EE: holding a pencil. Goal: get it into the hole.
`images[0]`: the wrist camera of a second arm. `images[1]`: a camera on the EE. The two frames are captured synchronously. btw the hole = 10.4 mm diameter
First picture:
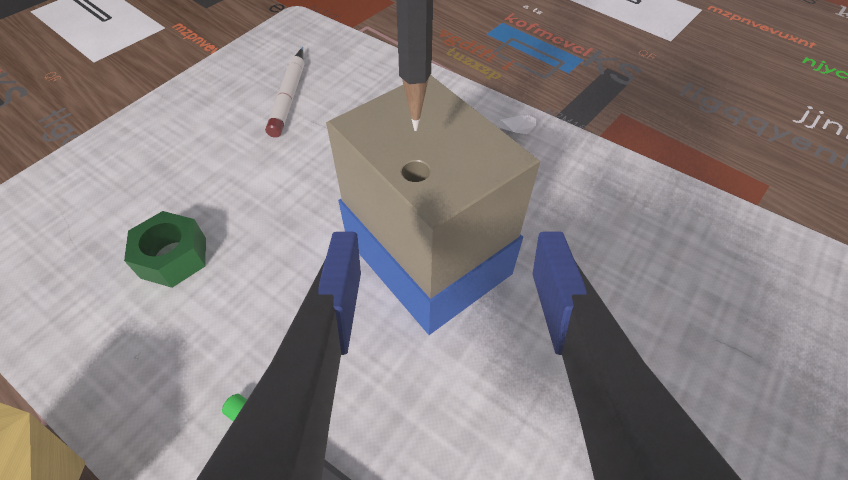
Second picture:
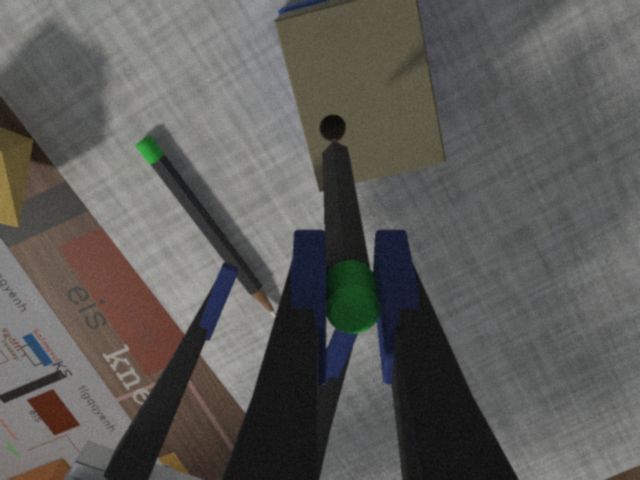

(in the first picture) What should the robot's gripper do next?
It's lined up and straight, so push it straight in.
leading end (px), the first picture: (415, 130)
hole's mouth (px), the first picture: (415, 170)
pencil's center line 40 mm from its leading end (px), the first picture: (414, 18)
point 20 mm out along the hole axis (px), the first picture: (415, 129)
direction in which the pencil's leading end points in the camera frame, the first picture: [-0.01, 0.58, 0.82]
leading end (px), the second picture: (334, 140)
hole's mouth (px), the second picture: (333, 127)
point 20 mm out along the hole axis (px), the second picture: (334, 140)
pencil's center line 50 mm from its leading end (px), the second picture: (339, 182)
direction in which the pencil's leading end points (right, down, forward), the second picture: [0.00, -0.39, 0.92]
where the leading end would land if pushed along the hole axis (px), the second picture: (333, 128)
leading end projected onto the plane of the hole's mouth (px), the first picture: (416, 171)
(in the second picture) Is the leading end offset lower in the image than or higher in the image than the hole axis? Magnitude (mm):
0 mm
